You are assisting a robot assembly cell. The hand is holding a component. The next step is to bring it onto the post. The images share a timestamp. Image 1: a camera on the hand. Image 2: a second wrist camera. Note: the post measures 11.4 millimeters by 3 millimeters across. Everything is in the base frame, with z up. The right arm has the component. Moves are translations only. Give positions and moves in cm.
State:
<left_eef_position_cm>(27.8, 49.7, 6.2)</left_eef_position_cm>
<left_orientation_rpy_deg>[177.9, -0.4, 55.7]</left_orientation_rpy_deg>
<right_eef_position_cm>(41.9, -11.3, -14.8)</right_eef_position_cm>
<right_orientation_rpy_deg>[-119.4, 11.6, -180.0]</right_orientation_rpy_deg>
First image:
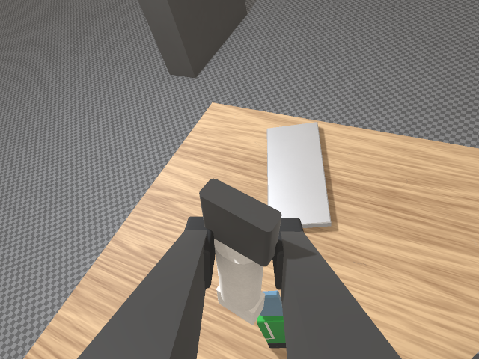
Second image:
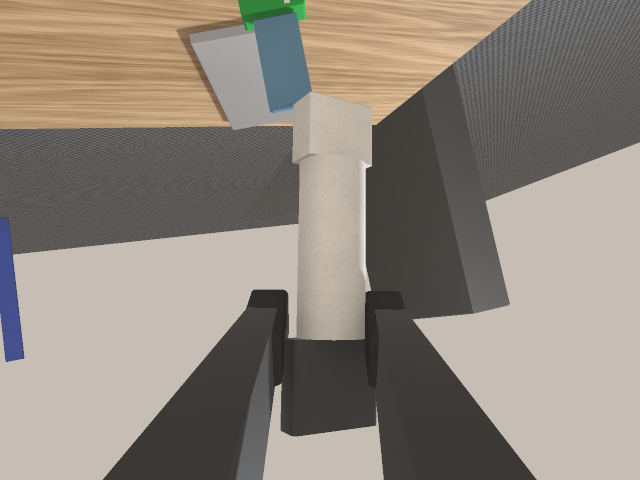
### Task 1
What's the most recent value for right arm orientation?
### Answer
[-119.4, 11.6, -180.0]
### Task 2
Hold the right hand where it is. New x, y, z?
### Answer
(41.9, -11.3, -14.8)
